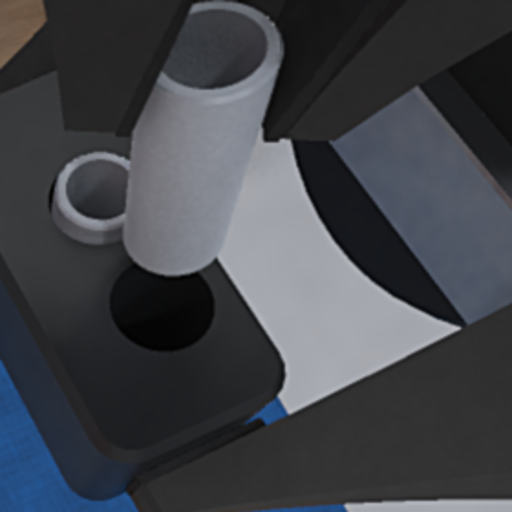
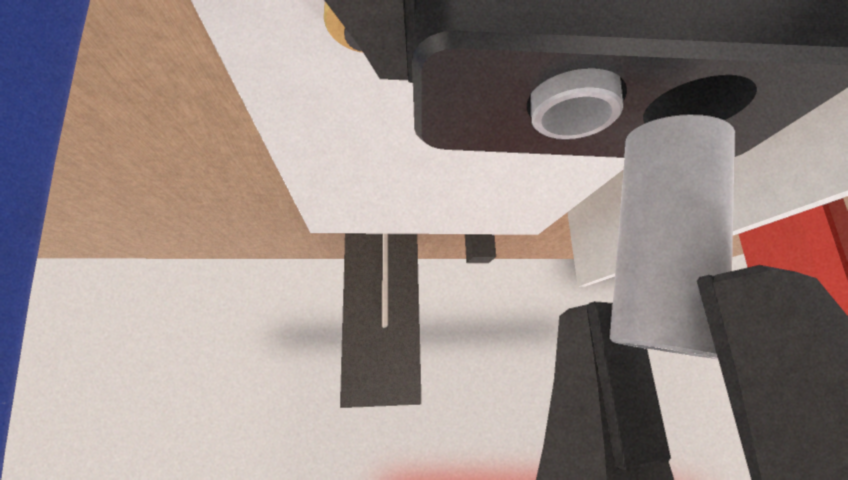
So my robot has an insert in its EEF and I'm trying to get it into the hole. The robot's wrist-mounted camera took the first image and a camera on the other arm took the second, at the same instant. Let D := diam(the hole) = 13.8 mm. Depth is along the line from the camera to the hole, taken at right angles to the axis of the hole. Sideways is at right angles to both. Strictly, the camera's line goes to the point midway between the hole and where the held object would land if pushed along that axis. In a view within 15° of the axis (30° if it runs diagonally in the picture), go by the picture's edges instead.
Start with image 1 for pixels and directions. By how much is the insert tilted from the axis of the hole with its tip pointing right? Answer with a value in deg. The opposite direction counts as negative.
8.8

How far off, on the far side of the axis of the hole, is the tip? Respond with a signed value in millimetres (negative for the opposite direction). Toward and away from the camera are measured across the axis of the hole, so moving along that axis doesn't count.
5

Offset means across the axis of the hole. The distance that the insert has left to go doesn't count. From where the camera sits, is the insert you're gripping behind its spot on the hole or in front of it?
Behind

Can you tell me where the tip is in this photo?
[173, 233]

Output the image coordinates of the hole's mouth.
[161, 304]

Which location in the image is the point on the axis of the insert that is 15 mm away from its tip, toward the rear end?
[190, 148]

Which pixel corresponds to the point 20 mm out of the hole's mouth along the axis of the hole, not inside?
[208, 219]

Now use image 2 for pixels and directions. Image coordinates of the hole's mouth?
[696, 107]

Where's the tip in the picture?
[676, 139]

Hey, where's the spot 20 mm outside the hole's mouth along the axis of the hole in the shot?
[719, 238]

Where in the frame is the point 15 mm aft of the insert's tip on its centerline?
[671, 248]

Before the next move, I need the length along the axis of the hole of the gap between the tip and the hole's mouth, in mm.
7

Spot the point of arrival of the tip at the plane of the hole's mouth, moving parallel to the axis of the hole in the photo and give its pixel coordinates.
[669, 93]

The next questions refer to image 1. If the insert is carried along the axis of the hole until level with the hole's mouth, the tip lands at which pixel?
[159, 262]
